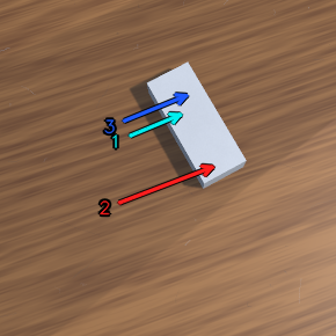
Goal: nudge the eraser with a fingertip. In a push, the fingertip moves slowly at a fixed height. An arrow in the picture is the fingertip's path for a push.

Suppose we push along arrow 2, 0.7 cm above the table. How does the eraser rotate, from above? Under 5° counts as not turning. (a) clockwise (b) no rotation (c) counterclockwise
c
